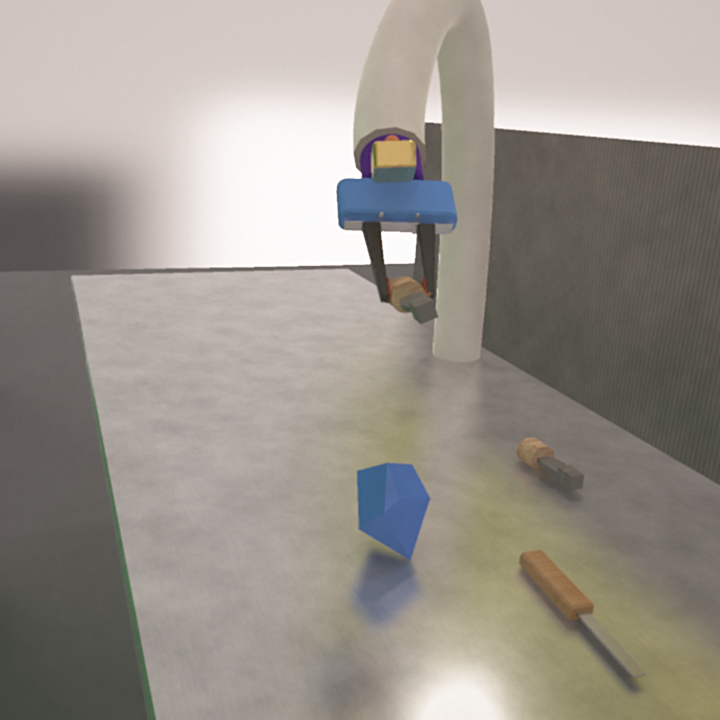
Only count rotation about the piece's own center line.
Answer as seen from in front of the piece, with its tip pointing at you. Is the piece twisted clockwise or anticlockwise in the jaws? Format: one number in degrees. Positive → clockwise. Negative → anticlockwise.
-22.4
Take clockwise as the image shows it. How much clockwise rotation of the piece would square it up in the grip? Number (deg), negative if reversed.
22.4
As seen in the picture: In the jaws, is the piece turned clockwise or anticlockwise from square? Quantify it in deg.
22.4° anticlockwise
